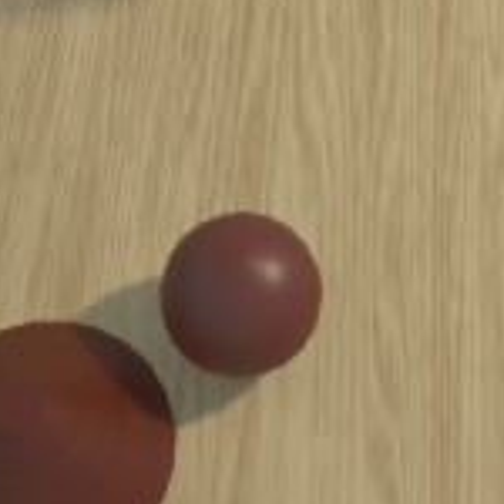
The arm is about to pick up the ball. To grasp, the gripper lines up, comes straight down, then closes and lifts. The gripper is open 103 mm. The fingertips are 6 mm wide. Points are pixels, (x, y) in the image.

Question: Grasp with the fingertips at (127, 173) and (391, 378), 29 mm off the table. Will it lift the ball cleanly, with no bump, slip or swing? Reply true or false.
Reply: true
